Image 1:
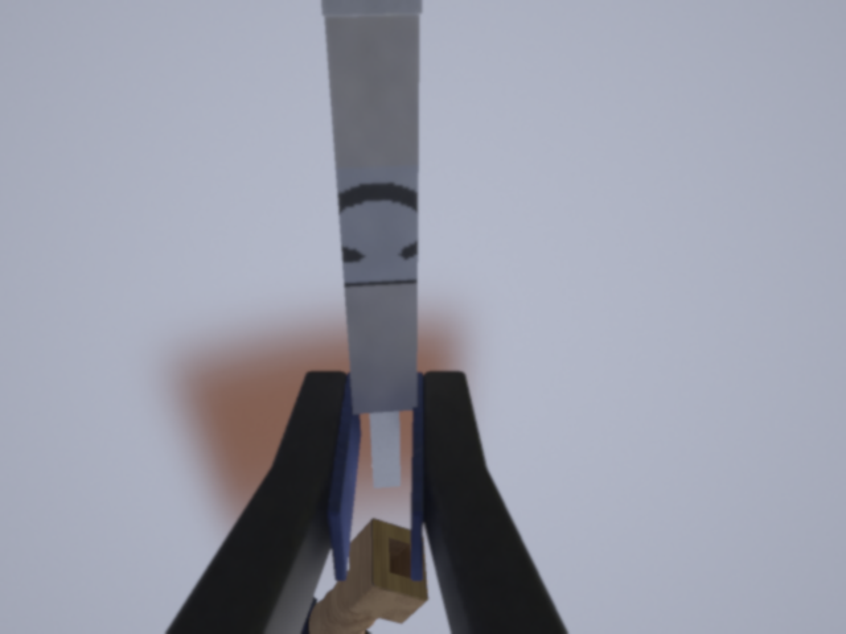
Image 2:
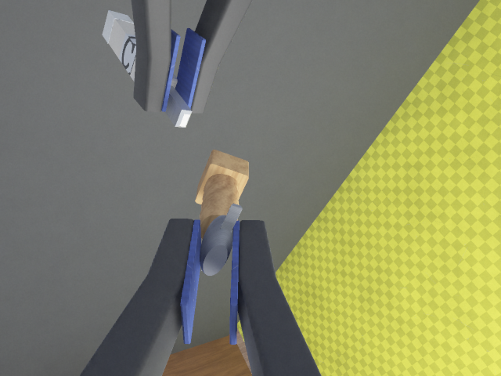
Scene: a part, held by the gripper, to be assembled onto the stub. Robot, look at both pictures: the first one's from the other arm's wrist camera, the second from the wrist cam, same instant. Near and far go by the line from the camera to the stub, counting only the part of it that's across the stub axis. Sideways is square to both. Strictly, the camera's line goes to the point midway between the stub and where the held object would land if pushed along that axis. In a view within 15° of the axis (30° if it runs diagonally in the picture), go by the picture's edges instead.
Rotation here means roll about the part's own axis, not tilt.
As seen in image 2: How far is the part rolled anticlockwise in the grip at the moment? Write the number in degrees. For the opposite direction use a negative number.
-20
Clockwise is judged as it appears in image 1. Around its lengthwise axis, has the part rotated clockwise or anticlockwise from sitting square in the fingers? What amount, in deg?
anticlockwise, 20°
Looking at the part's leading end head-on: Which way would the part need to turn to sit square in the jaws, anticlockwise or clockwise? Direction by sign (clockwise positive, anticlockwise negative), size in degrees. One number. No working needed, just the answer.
20
